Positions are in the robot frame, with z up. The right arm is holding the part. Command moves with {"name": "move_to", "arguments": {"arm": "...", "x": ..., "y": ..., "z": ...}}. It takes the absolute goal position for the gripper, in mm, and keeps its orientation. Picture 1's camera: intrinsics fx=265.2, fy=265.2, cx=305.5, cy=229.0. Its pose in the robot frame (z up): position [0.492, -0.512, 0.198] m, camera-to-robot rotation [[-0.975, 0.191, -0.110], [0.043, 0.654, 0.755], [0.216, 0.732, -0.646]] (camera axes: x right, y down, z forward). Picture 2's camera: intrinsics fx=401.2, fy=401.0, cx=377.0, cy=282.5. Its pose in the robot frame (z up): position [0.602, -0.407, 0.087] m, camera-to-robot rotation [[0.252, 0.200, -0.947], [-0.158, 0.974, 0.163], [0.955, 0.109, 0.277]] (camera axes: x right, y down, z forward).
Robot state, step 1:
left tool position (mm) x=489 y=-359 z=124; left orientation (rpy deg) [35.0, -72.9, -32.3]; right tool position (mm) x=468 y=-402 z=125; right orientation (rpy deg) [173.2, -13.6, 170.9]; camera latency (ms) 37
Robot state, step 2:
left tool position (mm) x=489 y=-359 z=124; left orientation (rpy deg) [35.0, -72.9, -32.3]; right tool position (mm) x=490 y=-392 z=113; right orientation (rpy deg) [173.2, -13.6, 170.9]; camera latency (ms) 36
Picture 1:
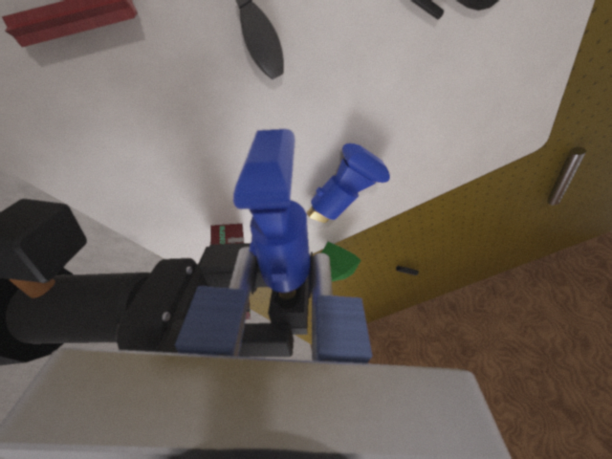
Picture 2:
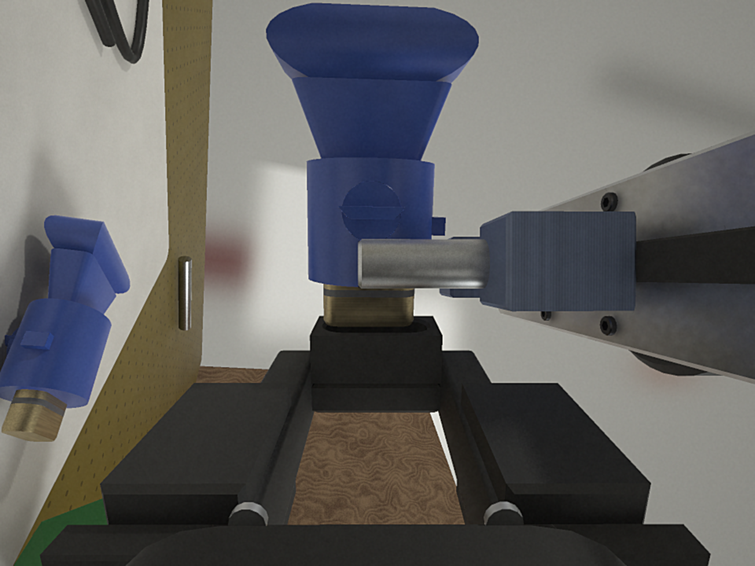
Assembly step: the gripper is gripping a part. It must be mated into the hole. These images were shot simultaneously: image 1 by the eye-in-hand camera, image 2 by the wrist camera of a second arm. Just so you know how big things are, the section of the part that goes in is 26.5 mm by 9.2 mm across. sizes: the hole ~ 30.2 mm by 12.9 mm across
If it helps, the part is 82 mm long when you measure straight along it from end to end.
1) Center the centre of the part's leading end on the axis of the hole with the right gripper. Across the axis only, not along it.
{"name": "move_to", "arguments": {"arm": "right", "x": 490, "y": -392, "z": 115}}
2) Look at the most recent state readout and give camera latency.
36 ms
